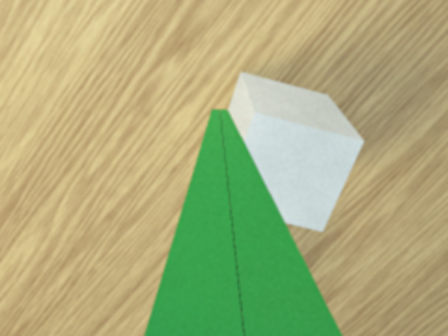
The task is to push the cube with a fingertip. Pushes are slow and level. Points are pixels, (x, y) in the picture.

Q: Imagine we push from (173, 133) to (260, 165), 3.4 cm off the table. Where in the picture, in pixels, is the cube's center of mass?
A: (278, 146)

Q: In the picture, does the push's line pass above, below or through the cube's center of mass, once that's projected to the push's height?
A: Below it

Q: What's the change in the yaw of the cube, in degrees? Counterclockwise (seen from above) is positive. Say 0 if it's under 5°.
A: 24
